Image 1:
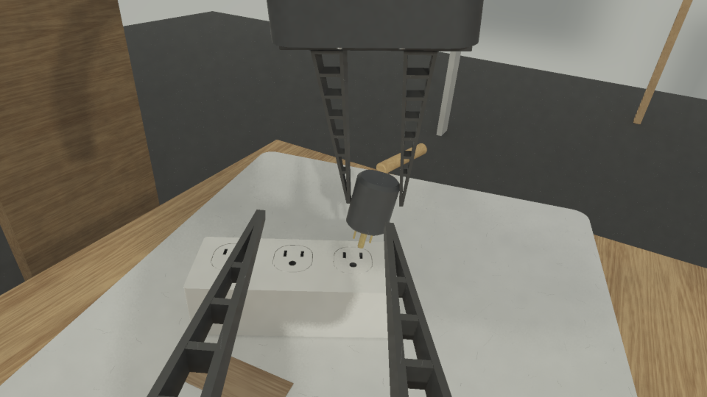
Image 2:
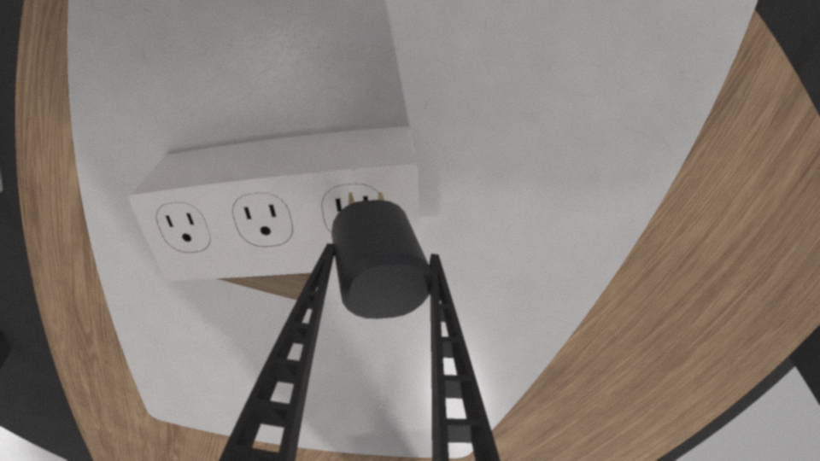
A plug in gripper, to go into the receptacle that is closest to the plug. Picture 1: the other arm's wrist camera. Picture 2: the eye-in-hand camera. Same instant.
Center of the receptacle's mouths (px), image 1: (352, 259)
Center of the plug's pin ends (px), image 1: (361, 242)
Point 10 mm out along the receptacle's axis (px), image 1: (353, 249)
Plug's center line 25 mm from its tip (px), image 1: (369, 215)
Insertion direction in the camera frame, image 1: [-0.06, 0.85, 0.53]
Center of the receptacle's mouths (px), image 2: (353, 213)
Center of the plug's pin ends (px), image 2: (364, 208)
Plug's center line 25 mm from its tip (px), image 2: (373, 240)
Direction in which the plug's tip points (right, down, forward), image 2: [-0.23, -0.53, 0.81]
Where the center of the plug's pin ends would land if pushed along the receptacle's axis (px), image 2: (364, 197)
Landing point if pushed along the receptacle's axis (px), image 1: (360, 253)
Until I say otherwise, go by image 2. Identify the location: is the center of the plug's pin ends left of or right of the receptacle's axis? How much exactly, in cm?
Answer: 0.46 cm right
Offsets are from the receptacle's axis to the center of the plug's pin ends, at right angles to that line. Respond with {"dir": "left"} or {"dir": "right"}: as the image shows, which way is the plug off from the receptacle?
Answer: {"dir": "right"}
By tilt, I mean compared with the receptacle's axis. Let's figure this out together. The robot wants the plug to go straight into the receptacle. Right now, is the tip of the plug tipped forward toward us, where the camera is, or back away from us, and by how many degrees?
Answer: Back away from us, 4 degrees.
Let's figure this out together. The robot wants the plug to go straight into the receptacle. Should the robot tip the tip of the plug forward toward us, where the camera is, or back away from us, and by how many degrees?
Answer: Forward toward us, 4 degrees.
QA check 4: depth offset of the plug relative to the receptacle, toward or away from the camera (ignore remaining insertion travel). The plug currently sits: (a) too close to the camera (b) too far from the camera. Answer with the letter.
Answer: a
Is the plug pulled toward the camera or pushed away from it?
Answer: pulled
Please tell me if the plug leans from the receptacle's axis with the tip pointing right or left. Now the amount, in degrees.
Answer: 9° left
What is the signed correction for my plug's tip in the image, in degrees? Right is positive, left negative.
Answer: 9°
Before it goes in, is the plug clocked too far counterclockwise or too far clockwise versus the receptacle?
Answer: clockwise
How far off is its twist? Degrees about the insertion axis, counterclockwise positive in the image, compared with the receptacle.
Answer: -9
